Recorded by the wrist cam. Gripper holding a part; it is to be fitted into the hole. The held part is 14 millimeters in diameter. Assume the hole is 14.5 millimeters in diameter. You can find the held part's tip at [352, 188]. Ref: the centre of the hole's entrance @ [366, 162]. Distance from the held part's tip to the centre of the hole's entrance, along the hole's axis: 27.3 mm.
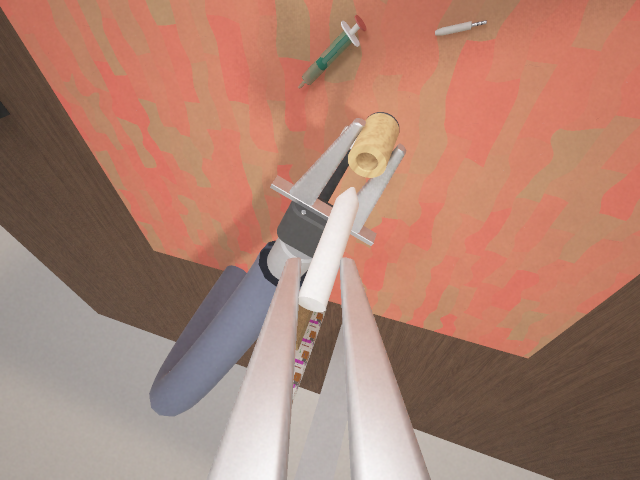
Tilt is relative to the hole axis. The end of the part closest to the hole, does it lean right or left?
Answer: It leans left.

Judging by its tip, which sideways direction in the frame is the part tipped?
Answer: Left

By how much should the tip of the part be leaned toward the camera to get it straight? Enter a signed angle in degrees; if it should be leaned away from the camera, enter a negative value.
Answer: 4°

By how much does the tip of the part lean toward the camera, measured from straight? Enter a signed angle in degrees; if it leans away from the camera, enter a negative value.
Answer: -4°

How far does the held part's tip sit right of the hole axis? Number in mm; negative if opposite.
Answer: -1.4
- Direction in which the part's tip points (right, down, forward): [0.30, -0.77, 0.57]
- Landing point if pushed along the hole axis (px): [365, 160]
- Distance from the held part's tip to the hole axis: 1.8 mm
